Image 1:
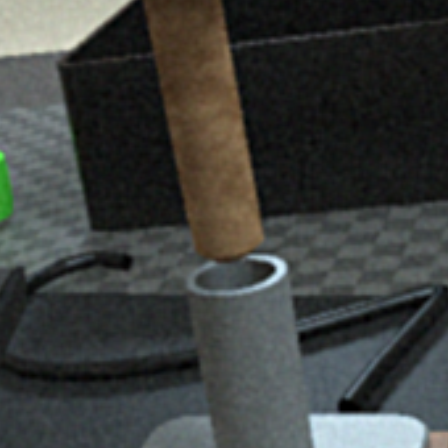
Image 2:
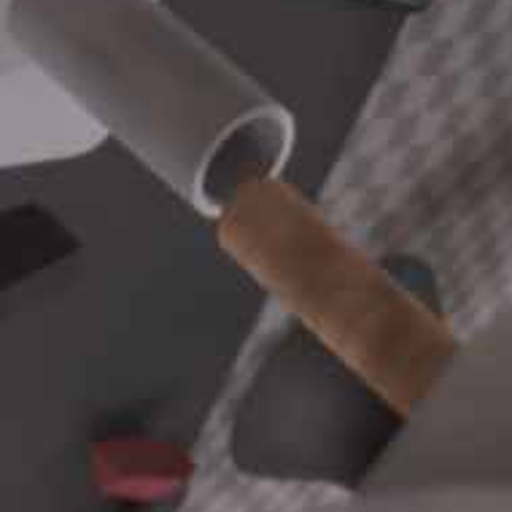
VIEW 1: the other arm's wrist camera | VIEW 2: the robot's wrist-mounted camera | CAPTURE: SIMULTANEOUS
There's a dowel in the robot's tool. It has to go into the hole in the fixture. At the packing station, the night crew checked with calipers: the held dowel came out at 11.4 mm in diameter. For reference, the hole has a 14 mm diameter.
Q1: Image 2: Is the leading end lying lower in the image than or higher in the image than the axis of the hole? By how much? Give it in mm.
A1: lower, 4.2 mm
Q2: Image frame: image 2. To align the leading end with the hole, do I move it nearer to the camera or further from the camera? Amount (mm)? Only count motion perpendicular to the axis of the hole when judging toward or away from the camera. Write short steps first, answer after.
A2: Image 2: leading end at [243, 205], hole at [244, 162]
Image 1: leading end at [230, 253], hole at [235, 274]
Let g be the gap along the axis, d the offset away from image 2's camera, and s the offset downward in image 2
s ≈ 4.2 mm
In image 2 it looks 3.3 mm out along the axis: 0.86 g + 0.51 d - 0.01 s = 3.3
In image 1 it looks -0.2 mm across the axis (right is positive): 0.8 d + 0.6 s = -0.2
Solving: g = 5.9 mm, d = -3.4 mm
Final answer: further, 3.4 mm
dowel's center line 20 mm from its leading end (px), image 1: [208, 139]
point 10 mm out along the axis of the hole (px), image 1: [226, 219]
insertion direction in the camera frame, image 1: [0.15, 0.93, 0.33]
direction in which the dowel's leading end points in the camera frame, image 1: [0.16, 0.92, 0.37]
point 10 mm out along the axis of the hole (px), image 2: [297, 207]
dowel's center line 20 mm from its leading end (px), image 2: [349, 301]
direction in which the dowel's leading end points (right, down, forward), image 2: [-0.70, -0.65, 0.29]
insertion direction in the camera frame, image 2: [-0.73, -0.64, 0.25]
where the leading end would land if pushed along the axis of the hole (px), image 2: [212, 177]
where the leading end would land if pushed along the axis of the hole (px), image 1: [236, 286]
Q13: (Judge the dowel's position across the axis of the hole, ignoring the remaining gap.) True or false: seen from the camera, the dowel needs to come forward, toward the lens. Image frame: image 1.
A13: False
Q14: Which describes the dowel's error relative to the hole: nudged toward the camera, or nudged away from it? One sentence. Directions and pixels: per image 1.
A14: It's nudged toward the camera.
